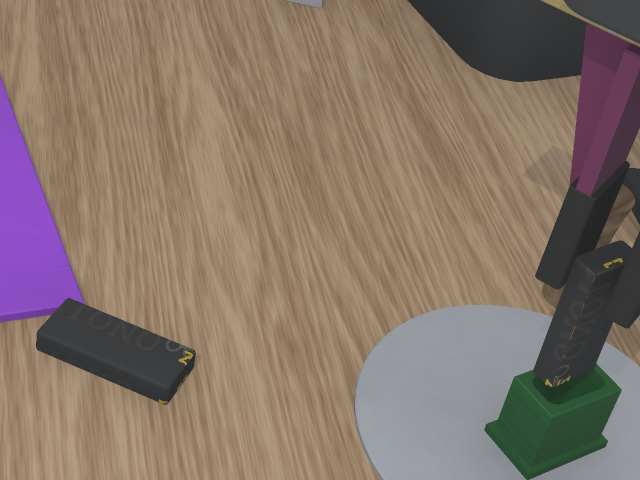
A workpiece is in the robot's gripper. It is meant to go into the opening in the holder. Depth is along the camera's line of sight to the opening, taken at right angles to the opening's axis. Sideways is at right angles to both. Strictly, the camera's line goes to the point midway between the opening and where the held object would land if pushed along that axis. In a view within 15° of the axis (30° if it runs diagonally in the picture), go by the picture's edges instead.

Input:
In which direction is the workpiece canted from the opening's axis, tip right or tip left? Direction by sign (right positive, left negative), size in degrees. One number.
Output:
1
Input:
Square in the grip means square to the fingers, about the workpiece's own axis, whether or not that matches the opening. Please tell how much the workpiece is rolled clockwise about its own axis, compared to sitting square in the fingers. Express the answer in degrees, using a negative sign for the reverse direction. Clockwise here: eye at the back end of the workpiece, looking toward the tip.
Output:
21
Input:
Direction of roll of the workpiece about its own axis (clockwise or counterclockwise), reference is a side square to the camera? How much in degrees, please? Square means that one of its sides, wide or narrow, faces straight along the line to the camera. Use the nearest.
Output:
Clockwise, 32°
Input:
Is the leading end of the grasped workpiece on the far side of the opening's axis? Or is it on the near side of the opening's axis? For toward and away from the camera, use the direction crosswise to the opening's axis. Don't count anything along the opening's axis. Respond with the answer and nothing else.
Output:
Far side
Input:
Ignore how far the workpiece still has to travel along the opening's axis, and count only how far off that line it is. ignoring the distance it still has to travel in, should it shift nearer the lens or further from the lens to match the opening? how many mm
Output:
nearer the lens, 1 mm
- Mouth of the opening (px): (568, 382)
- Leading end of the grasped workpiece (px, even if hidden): (563, 370)
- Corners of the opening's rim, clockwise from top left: (527, 379), (583, 358), (609, 385), (553, 407)
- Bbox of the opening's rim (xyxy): [527, 358, 609, 407]
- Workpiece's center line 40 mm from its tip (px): (602, 271)
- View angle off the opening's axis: 48°
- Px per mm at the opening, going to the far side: 2.2
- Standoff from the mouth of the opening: 3 mm
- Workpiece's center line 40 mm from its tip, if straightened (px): (604, 271)
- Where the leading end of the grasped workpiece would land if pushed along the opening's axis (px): (560, 377)
